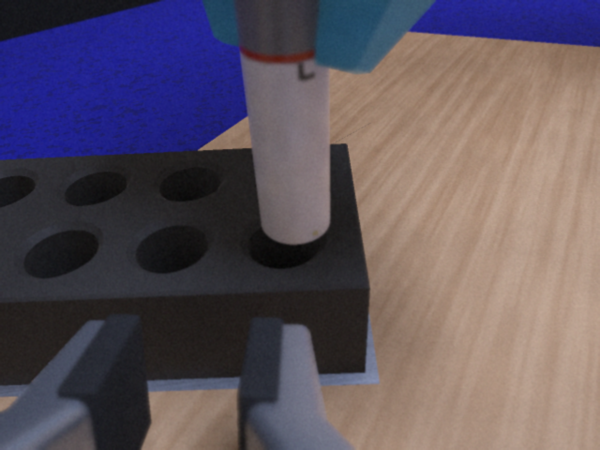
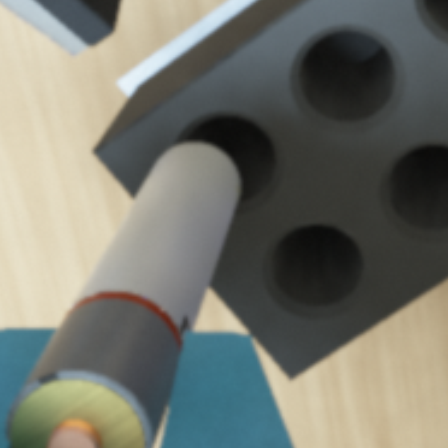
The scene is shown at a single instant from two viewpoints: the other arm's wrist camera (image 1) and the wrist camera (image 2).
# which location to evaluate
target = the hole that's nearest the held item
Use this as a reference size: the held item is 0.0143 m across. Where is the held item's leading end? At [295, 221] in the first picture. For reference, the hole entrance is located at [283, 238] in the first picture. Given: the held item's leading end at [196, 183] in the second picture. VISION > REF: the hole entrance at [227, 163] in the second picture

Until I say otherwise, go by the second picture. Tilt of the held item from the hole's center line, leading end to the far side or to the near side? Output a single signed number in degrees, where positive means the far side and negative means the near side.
1

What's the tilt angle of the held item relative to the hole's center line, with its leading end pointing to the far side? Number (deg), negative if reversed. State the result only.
1

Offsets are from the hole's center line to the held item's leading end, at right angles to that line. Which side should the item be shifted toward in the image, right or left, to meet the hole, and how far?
Right, 3.9 mm

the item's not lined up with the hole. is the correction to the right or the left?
to the right

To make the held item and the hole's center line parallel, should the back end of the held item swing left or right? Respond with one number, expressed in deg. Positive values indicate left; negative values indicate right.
-2

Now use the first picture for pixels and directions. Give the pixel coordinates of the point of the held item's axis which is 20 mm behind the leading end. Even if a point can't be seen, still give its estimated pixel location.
[290, 140]

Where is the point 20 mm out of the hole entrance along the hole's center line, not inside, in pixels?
[275, 162]

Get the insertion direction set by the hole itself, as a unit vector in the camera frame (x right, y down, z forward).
[0.05, 0.77, 0.64]

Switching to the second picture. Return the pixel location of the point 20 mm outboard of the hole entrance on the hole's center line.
[206, 232]

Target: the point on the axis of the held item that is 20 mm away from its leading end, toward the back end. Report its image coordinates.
[162, 256]

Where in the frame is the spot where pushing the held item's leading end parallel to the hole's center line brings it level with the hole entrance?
[203, 163]

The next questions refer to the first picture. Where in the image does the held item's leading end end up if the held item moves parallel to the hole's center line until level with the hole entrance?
[297, 245]
